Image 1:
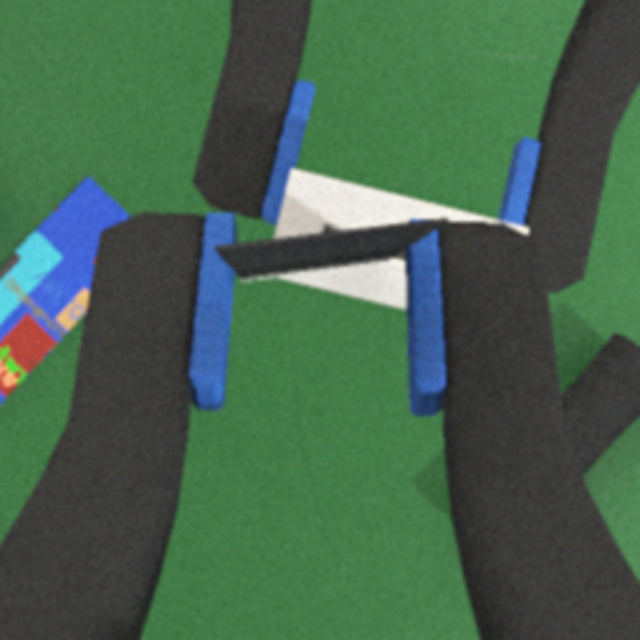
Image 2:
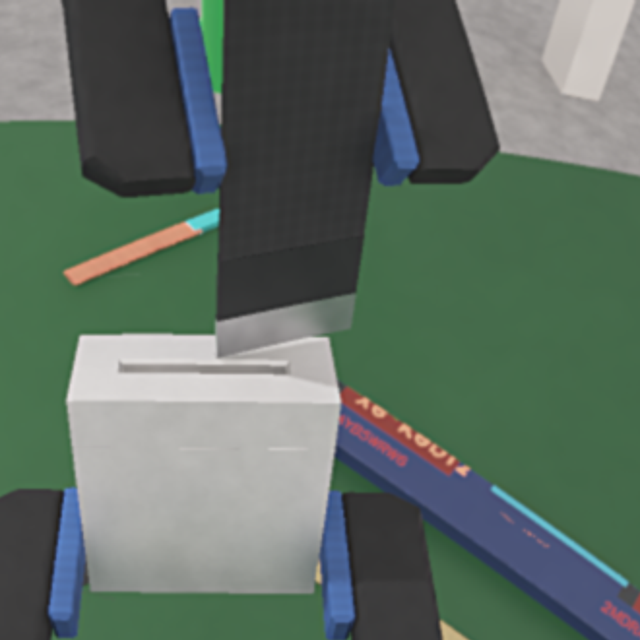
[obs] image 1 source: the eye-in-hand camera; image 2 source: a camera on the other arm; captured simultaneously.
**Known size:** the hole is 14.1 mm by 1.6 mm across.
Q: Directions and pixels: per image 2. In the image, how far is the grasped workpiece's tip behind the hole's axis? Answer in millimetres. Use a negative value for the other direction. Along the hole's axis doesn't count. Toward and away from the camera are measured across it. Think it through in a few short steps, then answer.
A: Tip at (284, 341), hole at (204, 366)
Gap along the axis ≈ 0.5 mm
Pushed straight in, it lands at (284, 345)
Its miss has a component of 24.7 px away from the viewer
Scale that way ≈ 6.48 px/mm
Offset = 24.7 / 6.48 = 3.8 mm
=> 3.8
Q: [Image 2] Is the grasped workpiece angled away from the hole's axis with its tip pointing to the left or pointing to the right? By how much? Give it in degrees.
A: 1° left
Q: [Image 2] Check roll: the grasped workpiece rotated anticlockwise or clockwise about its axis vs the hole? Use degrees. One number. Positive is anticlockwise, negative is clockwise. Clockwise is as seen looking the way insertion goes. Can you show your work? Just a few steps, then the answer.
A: Across its tip, its midline runs from (216, 356) to (348, 327)
Matched to the hole, that would run from (211, 339) to (356, 343)
So it's rolled about 21° anticlockwise
=> 21
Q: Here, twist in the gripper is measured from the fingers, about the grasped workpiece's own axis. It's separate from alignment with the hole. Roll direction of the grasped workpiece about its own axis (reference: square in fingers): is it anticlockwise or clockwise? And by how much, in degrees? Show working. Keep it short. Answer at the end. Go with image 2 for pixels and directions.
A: Across its tip, its midline runs from (216, 356) to (348, 327)
Square in the fingers, that would run from (213, 349) to (352, 333)
So it's rolled about 9° anticlockwise
=> 9° anticlockwise
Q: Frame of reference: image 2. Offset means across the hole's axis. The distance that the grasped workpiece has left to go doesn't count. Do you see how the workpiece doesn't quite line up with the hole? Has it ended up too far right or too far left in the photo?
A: It's ended up too far right.
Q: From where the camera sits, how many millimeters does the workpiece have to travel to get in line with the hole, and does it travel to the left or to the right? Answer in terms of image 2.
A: 6.9 mm, to the left
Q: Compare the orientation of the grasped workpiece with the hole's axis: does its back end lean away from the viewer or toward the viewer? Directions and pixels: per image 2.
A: toward
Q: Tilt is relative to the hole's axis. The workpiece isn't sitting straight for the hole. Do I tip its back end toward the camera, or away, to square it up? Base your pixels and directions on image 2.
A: Away
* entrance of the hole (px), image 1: (398, 251)
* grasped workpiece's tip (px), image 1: (313, 269)
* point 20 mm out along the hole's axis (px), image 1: (420, 260)
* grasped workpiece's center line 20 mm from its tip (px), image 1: (320, 256)
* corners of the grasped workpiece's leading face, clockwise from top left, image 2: (215, 355), (347, 325), (349, 328), (217, 358)
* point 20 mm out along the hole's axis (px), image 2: (205, 146)
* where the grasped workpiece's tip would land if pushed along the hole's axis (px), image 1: (313, 269)
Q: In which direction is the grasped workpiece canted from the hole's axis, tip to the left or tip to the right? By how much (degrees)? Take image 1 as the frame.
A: 1° left
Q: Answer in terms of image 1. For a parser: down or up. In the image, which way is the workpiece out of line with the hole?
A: down
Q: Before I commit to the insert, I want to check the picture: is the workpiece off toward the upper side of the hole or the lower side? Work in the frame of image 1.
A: It's off toward the lower side in the picture.
